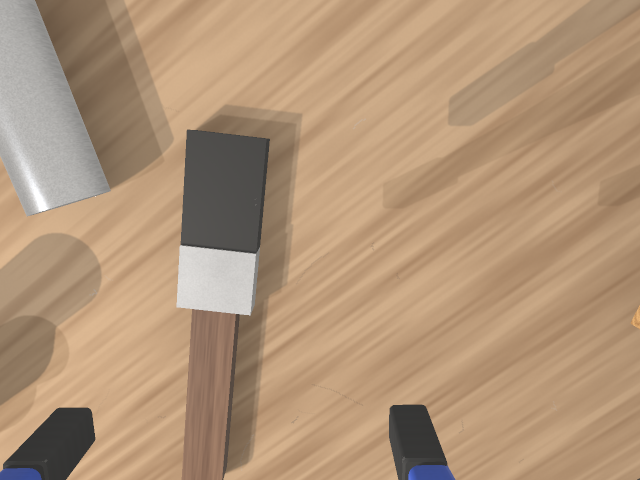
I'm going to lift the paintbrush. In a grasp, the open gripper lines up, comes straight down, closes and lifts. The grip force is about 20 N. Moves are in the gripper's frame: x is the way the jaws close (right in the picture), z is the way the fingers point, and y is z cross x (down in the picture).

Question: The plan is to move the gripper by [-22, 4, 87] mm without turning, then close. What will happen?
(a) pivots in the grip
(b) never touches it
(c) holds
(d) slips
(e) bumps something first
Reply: c

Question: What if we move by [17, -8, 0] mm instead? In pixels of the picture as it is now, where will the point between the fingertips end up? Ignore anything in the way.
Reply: [309, 391]

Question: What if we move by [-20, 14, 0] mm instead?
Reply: [165, 474]

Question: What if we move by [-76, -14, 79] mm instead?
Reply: [81, 276]

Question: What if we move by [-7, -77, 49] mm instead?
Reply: [233, 103]
